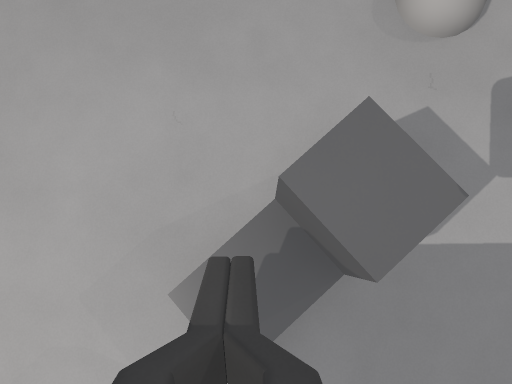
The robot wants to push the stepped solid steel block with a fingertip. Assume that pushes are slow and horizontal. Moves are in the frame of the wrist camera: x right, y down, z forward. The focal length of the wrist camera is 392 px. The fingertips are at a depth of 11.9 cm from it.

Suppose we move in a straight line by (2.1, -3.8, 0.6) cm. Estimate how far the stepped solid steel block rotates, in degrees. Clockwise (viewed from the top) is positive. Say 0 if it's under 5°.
30

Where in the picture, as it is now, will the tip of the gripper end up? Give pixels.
(300, 162)

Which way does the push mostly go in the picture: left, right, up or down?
up

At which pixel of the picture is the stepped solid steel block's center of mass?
(327, 220)

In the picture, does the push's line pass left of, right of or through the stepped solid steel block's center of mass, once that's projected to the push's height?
Left of it

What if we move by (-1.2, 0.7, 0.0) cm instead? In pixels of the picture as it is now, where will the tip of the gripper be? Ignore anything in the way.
(192, 309)
